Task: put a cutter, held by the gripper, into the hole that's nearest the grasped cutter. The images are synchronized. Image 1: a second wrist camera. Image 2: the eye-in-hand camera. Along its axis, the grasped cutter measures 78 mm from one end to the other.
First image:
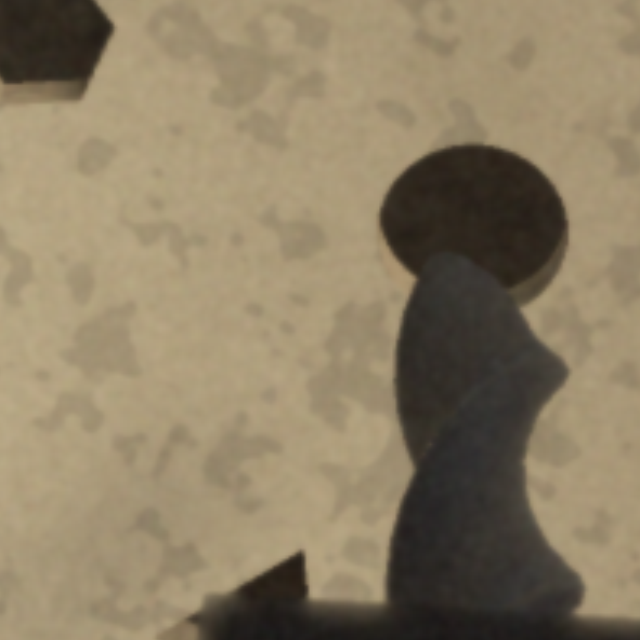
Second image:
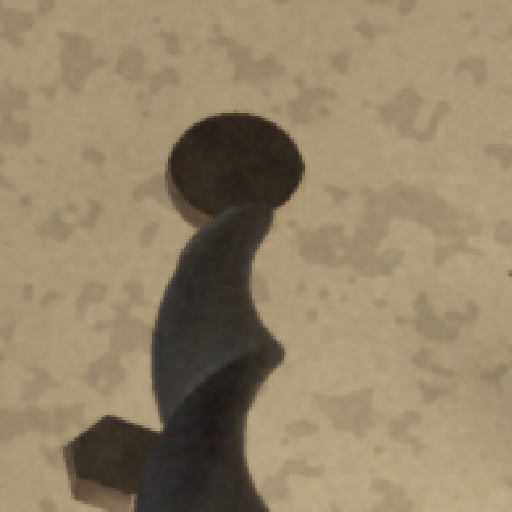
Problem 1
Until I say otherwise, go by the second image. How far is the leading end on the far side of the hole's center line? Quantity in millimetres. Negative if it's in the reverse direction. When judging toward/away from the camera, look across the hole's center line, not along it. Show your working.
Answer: The second image: leading end at [224, 242], hole at [235, 177]
The first image: leading end at [481, 317], hole at [472, 233]
Let g be the gap along the axis, d the offset away from the second image's camera, and s the offset to the right in the second image
s ≈ -0.5 mm
In the second image it looks 4.5 mm out along the axis: 0.41 g + 0.91 d = 4.5
In the first image it looks 4.2 mm out along the axis: 0.39 g - 0.13 d + 0.91 s = 4.2
Solving: g = 11.8 mm, d = -0.4 mm
So: -0.4
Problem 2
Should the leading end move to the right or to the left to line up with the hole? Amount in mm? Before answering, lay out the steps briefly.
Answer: Leading end at [224, 242], hole at [235, 177]
Gap along the axis ≈ 12.0 mm
Pushed straight in, it lands at [229, 171]
Its miss has a component of 6.7 px to the left
Scale that way ≈ 13.6 px/mm
Offset = 6.7 / 13.6 = 0.5 mm
So: right, 0.5 mm
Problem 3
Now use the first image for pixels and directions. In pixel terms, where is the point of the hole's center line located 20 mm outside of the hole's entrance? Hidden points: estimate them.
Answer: [471, 394]
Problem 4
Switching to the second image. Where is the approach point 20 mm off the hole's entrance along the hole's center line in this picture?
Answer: [228, 301]
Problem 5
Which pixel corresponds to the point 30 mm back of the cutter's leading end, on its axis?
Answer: [211, 463]
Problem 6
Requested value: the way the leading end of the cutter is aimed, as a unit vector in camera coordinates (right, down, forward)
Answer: [0.01, -0.30, 0.95]
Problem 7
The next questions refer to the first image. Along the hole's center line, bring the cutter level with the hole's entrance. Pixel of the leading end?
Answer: [481, 226]
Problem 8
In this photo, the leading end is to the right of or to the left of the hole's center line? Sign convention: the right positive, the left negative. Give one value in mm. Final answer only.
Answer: 0.5
